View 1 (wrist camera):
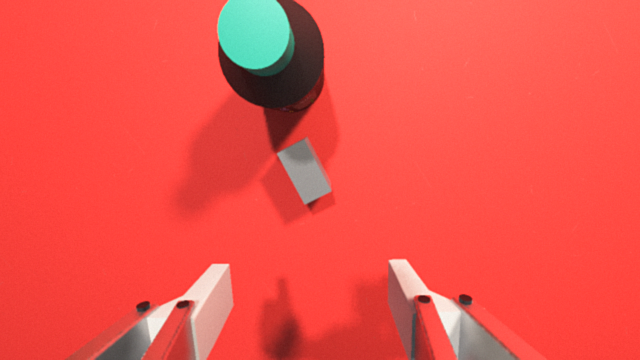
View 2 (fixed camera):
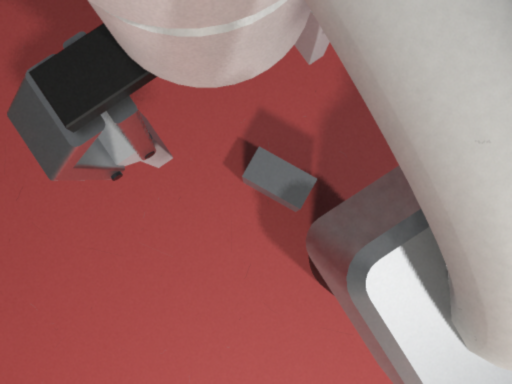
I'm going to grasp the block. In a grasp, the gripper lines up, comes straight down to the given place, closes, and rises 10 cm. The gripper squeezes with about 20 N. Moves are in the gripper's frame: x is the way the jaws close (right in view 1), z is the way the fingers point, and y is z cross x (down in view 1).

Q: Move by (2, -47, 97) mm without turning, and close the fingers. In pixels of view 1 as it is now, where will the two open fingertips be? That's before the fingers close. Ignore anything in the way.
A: (265, 164) and (364, 161)

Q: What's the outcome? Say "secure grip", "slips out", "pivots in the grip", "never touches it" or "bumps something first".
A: secure grip
